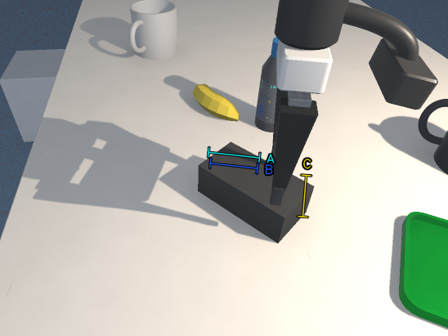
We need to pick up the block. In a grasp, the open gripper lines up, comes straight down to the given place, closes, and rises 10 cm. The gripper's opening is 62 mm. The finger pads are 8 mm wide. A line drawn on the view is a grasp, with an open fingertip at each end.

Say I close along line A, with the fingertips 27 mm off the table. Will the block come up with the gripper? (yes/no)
no
